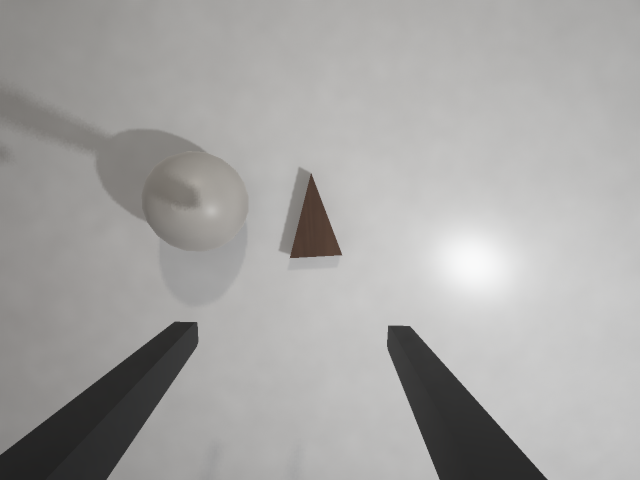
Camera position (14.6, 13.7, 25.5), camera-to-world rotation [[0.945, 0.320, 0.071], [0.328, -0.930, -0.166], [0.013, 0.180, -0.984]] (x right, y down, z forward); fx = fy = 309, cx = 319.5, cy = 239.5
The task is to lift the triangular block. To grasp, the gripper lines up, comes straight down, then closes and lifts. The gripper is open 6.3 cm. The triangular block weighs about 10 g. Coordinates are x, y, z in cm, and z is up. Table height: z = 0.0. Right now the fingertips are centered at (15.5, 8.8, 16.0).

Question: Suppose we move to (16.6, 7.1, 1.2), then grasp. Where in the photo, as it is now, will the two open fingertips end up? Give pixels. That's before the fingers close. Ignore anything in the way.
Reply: (273, 269) and (350, 270)

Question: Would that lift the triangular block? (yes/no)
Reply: no
